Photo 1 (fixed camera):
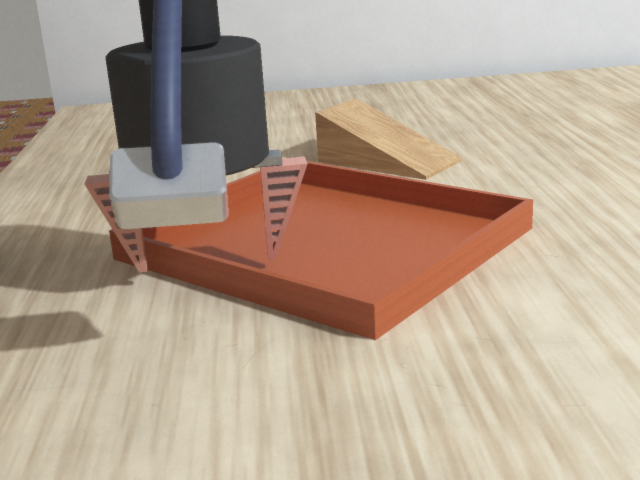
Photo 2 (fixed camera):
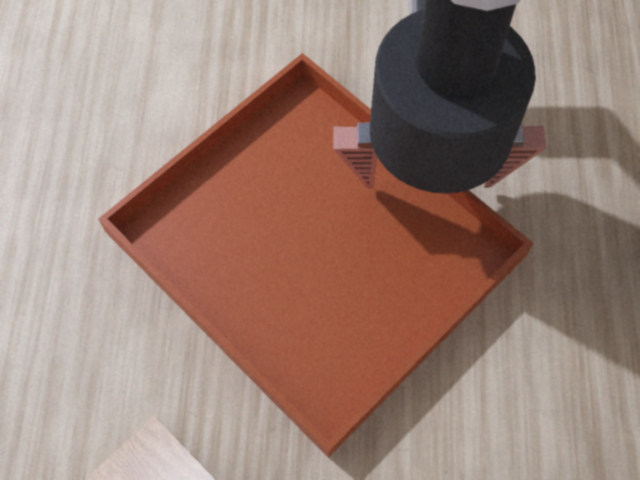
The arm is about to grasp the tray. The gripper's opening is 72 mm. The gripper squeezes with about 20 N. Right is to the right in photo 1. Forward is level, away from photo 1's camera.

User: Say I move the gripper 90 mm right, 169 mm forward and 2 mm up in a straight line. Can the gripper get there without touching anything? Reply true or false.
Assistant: false
